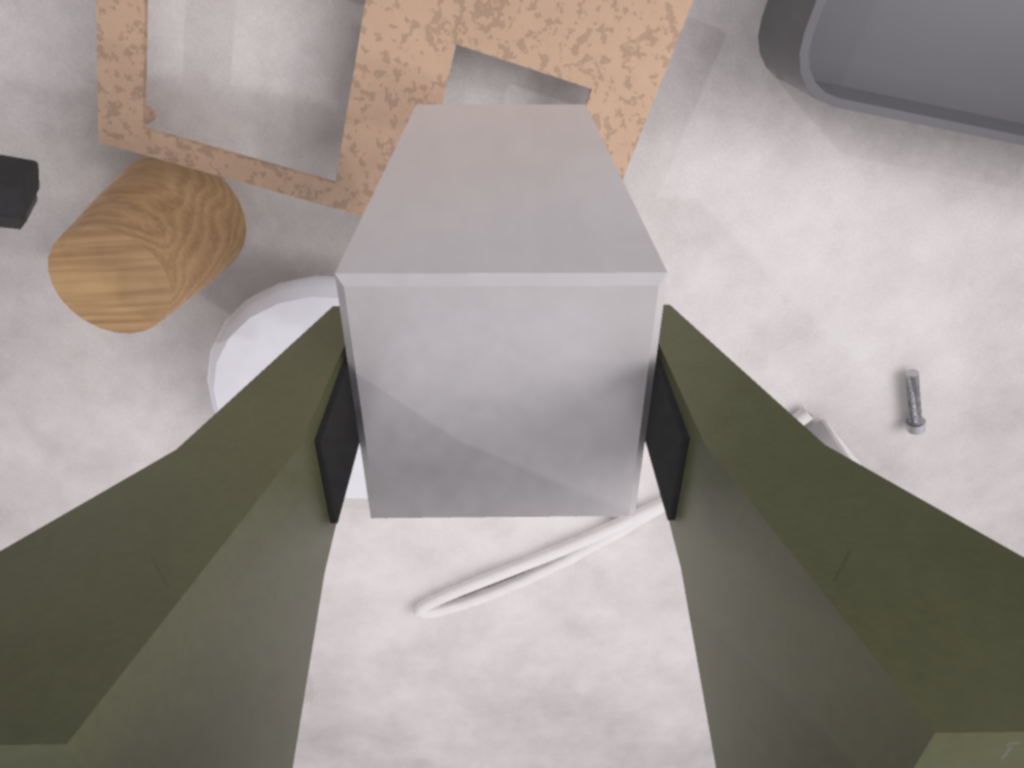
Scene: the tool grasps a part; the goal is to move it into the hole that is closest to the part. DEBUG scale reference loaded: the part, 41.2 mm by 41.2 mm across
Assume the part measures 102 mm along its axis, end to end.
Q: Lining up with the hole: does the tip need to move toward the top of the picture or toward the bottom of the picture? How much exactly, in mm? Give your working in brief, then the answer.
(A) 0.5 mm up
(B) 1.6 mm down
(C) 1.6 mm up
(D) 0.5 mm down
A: Tip at x=501, y=187, hole at x=504, y=137
Gap along the axis ≈ 44.7 mm
Pushed straight in, it lands at x=501, y=142
Its miss has a component of 5.3 px toward the bottom of the picture
Scale that way ≈ 3.28 px/mm
Offset = 5.3 / 3.28 = 1.6 mm
Final answer: C
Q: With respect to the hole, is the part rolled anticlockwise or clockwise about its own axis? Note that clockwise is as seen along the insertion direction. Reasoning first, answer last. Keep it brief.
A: Across its tip, its midline runs from x=427, y=187 to x=575, y=186
Matched to the hole, that would run from x=428, y=165 to x=571, y=207
So it's rolled about 17° anticlockwise
Final answer: anticlockwise
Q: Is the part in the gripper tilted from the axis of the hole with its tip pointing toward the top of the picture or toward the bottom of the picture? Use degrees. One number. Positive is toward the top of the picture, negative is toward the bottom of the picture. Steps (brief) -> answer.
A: Tip at x=501, y=187
50 mm back along its center line: x=501, y=264
If it were straight, that would be at x=502, y=264
The difference has a component of 0.8 px toward the top of the picture
At about 4.63 px/mm, that's 0.8 / 4.63 = 0.2 mm
Its back end leans asin(0.2 / 50) = 0° that way
Final answer: 0
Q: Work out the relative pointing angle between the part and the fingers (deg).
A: 0
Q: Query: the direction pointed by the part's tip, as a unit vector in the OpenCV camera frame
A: [-0.01, -0.55, 0.84]
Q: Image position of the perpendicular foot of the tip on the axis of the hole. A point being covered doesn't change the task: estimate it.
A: x=506, y=180
